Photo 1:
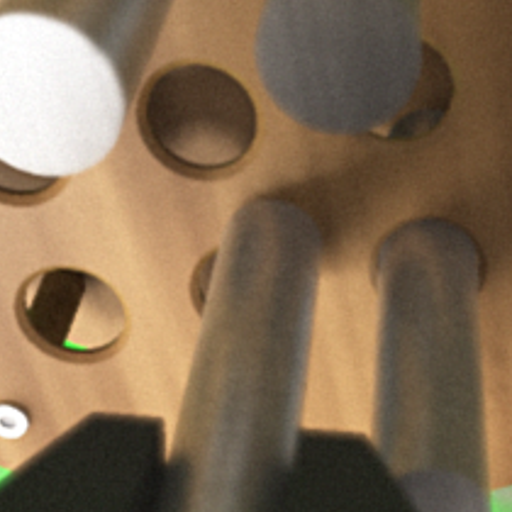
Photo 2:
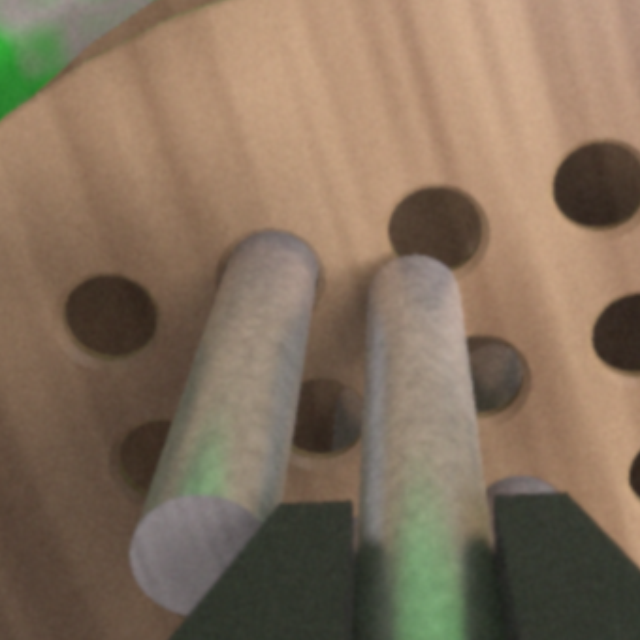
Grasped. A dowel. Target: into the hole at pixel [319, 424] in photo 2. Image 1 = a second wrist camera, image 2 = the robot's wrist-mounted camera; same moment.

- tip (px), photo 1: (272,245)
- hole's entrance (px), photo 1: (398,93)
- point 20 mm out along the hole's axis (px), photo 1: (393,204)
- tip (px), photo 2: (414,297)
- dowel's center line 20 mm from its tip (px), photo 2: (419,429)
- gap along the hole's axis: 1.3 mm
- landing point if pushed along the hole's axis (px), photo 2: (413,290)
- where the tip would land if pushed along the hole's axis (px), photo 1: (273,238)
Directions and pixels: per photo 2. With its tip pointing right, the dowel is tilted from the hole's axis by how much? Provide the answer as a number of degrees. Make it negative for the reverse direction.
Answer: 0
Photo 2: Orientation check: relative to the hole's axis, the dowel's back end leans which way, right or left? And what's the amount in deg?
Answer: 0°
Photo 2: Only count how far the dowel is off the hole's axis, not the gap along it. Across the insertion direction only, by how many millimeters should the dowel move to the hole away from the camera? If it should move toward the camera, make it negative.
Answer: +15.6 mm
